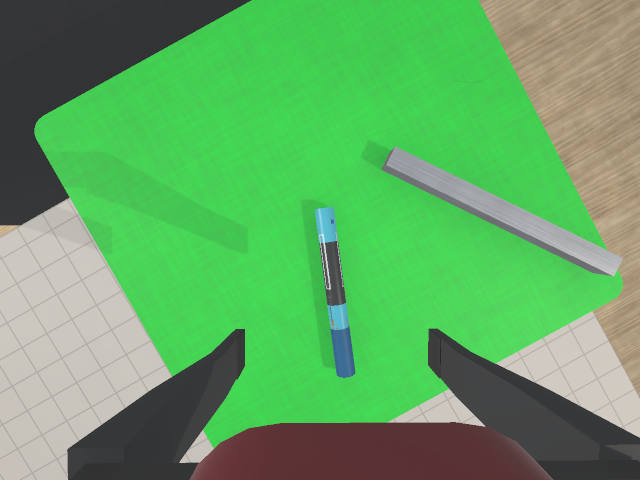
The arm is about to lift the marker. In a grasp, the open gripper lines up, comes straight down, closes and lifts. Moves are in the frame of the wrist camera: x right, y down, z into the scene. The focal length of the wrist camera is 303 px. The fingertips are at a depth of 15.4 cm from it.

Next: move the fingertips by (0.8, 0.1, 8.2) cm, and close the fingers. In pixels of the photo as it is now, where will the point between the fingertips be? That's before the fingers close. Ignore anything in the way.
(340, 311)

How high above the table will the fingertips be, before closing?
2.7 cm

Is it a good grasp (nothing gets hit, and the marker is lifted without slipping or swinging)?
No

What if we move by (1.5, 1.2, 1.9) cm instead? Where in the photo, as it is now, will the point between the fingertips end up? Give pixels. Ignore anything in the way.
(361, 357)

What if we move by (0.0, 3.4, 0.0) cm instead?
(336, 413)

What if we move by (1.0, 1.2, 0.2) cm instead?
(355, 369)

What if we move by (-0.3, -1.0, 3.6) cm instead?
(329, 310)
